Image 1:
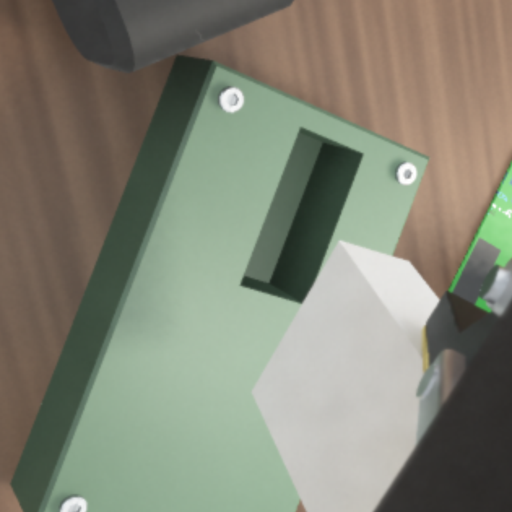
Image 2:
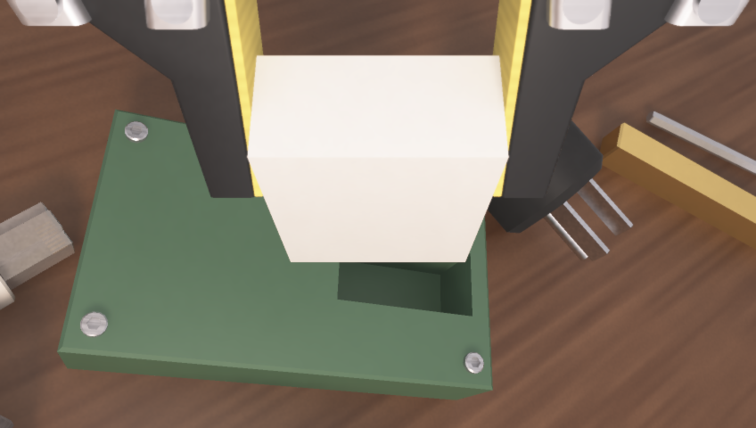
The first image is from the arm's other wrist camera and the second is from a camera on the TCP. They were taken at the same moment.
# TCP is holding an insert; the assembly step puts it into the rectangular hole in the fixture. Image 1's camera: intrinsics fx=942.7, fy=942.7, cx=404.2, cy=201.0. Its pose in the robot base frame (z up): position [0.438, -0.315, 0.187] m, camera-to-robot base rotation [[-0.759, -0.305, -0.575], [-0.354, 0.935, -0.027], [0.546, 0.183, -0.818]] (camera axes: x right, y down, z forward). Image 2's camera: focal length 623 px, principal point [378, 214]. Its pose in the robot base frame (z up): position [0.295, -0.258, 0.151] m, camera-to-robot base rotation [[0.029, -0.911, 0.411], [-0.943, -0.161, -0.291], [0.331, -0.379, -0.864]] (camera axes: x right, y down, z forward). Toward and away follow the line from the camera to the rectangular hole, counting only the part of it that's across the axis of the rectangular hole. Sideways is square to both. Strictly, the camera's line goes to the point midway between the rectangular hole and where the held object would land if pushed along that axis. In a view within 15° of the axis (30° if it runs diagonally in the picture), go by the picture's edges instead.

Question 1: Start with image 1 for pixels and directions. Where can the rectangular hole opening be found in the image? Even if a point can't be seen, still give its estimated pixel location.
[303, 217]
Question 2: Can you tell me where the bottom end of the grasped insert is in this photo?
[330, 326]
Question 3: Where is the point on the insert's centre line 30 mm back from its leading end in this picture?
[399, 440]
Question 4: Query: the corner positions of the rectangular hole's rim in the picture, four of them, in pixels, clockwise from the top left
[300, 126], [364, 153], [306, 305], [239, 285]
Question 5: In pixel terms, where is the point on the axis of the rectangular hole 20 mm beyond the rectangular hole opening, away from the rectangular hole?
[352, 239]
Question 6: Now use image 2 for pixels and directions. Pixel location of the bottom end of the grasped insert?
[377, 223]
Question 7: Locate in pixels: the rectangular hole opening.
[407, 275]
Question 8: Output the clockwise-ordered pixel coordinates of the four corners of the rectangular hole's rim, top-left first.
[341, 232], [470, 253], [472, 316], [337, 299]
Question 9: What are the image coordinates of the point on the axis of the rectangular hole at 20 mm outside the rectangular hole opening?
[443, 246]
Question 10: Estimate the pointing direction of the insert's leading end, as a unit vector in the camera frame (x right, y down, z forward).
[0.00, 0.38, 0.92]
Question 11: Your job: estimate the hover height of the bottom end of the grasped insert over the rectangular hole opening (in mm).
24.5 mm
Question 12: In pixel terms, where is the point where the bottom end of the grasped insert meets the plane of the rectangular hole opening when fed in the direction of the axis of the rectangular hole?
[342, 262]
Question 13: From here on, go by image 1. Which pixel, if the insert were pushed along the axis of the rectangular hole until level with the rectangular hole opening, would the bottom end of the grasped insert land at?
[271, 291]
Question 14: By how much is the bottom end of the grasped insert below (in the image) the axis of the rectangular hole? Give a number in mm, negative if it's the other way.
16.0
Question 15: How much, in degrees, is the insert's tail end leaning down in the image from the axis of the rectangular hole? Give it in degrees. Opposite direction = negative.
18.8
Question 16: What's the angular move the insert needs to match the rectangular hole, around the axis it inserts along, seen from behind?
1.9 degrees clockwise
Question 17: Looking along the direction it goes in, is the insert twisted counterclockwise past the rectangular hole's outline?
Yes.
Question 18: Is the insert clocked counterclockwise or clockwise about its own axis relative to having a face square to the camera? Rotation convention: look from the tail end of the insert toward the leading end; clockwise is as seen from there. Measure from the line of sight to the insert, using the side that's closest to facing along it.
Counterclockwise
